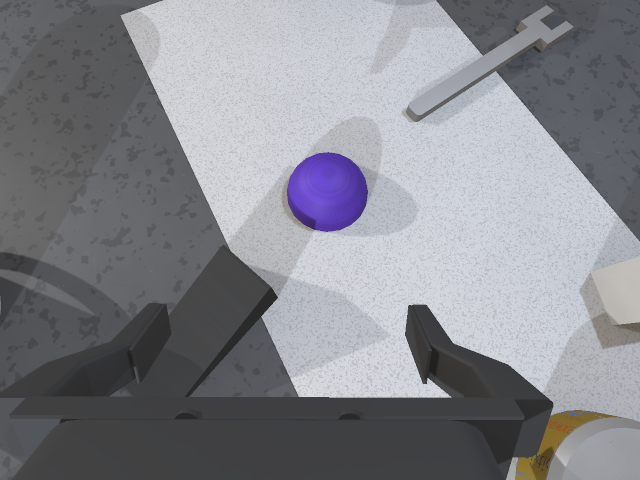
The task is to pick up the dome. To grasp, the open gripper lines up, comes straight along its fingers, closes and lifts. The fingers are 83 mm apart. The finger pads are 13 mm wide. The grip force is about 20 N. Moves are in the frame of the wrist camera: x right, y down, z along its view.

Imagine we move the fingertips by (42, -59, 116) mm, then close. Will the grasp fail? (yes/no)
yes

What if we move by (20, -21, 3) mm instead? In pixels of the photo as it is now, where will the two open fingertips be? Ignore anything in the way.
(228, 259) and (460, 260)

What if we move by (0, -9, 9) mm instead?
(179, 288) and (400, 289)

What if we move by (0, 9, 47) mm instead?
(210, 315) and (382, 316)

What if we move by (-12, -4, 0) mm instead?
(135, 307) and (372, 309)

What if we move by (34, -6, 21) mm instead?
(274, 292) and (476, 293)

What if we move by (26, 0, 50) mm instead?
(265, 296) and (434, 297)

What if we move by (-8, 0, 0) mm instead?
(145, 318) and (382, 319)

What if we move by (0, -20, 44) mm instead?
(208, 256) and (383, 257)
